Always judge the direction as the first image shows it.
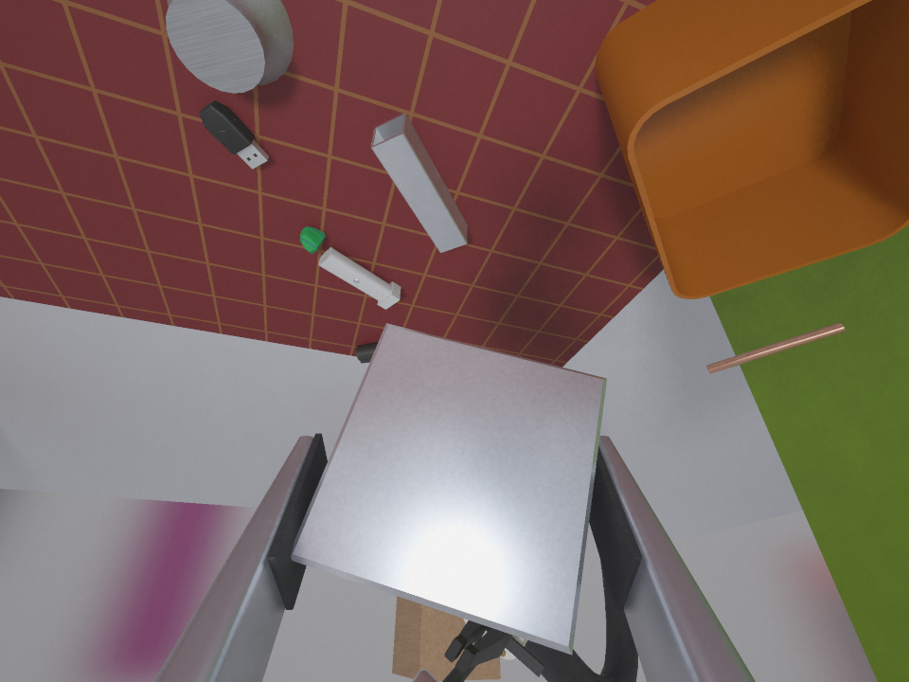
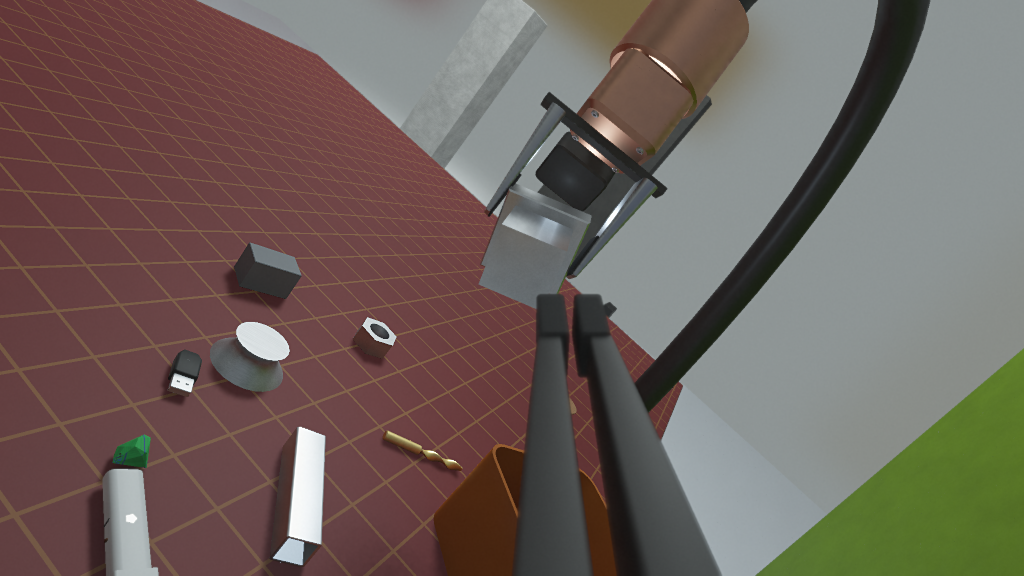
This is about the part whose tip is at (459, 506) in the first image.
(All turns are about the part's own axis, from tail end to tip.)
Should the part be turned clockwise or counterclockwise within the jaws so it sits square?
counterclockwise
